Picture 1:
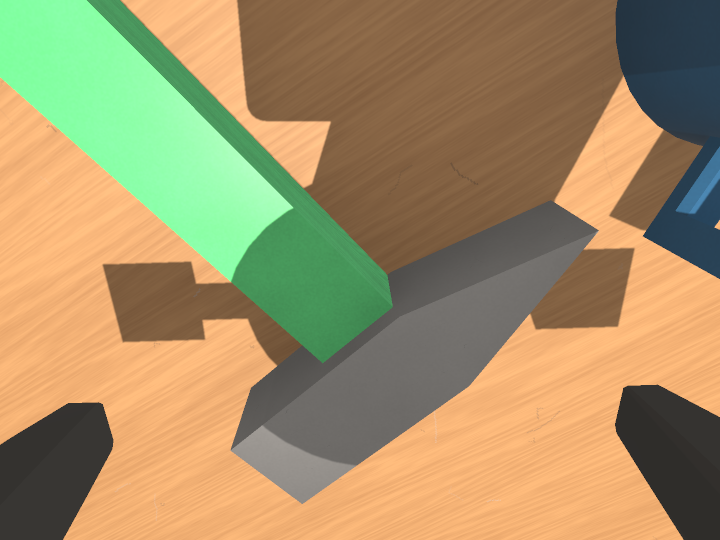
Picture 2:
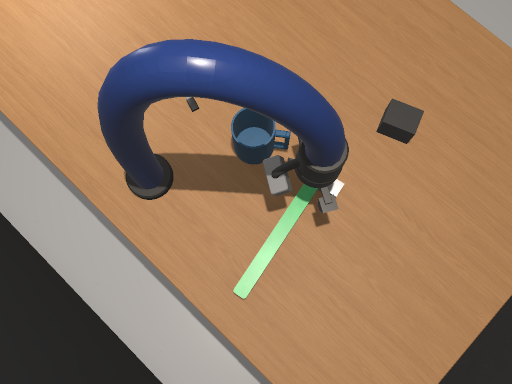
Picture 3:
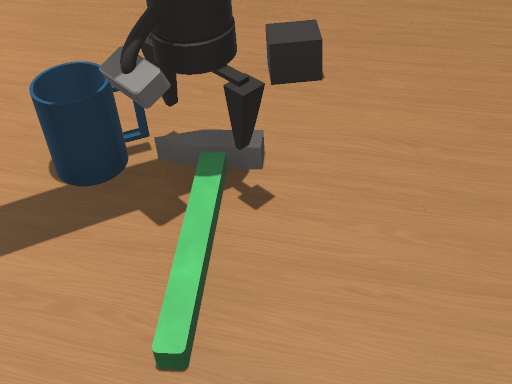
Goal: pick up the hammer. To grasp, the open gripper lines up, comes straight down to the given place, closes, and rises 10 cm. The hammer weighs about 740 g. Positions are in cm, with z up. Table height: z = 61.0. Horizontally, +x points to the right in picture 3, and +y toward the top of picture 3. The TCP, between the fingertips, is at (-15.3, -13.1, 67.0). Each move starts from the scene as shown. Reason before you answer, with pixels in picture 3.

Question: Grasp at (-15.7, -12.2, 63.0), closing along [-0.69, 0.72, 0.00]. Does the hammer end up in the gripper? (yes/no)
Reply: Open fingertips: (175, 130) and (239, 171)
Their height above the table: 2.0 cm
Way in: clear.
The fingers overlap it by 1.0 cm from their tips.
They meet a corner or a slope.
That's too steep for friction to hold.
Answer: no

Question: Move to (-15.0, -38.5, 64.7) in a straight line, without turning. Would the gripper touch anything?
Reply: Path of the gripper's tip: (205, 124) to (194, 346)
Height above the table: 6.0 cm to 3.7 cm
Nothing is in the way.
Answer: No.

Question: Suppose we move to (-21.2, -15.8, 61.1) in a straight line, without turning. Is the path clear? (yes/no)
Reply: Path of the gripper's tip: (205, 124) to (154, 187)
Height above the table: 6.0 cm to 0.1 cm
After 2.1 cm, a finger hits the mug at (138, 81).
Answer: no
